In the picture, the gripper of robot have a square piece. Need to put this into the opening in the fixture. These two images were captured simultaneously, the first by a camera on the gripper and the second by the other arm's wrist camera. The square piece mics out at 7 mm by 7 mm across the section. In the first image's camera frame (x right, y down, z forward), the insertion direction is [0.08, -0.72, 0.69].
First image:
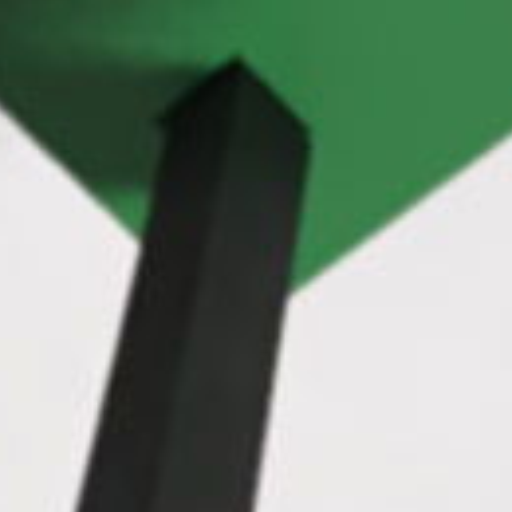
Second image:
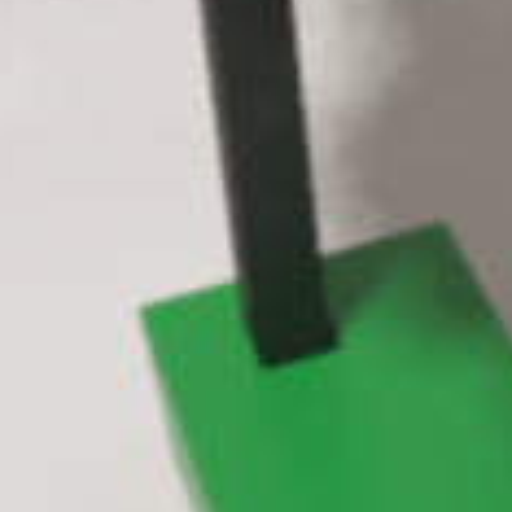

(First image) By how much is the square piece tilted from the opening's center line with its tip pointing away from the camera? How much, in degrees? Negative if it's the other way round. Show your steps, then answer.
If it were straight, the square piece would be seen about 30° from end-on
It's seen about 29° from end-on
Its back end leans 30 - 29 = 1° toward the camera, so its tip points away from the camera
Answer: 1
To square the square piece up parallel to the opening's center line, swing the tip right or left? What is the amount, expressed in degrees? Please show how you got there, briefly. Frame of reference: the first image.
Tip at [239, 136]
30 mm back along its center line: [189, 388]
If it were straight, that would be at [204, 403]
The difference has a component of 17.1 px left
At about 17.05 px/mm, that's 17.1 / 17.05 = 1.0 mm
Its back end leans asin(1.0 / 30) = 2° that way, so its tip points right
Answer: Left, 2°
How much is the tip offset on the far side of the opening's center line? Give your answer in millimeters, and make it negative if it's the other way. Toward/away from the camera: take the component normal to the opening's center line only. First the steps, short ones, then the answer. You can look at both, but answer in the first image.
The first image: tip at [239, 136], opening at [232, 126]
The second image: tip at [286, 334], opening at [293, 334]
Let g be the gap along the axis, d the offset away from the first image's camera, and s the offset to the right in the first image
s ≈ 0.6 mm
In the first image it looks 0.5 mm out along the axis: 0.5 g + 0.86 d = 0.5
In the second image it looks 0.1 mm out along the axis: 0.78 g + 0.41 d - 0.48 s = 0.1
Solving: g = 0.3 mm, d = 0.4 mm
Answer: 0.4
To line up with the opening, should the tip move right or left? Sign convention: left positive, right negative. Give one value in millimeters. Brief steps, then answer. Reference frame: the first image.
Tip at [239, 136], opening at [232, 126]
Gap along the axis ≈ 0.3 mm
Pushed straight in, it lands at [240, 133]
Its miss has a component of 8.6 px right
Scale that way ≈ 14.83 px/mm
Offset = 8.6 / 14.83 = 0.6 mm
Answer: 0.6
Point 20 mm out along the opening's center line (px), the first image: [209, 295]
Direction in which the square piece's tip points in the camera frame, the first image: [0.11, -0.70, 0.71]
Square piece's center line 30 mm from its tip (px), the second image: [253, 65]
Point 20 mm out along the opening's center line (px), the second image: [263, 162]
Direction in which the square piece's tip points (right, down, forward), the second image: [-0.01, 0.74, 0.67]
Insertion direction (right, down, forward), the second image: [0.03, 0.73, 0.68]
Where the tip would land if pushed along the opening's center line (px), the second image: [286, 336]
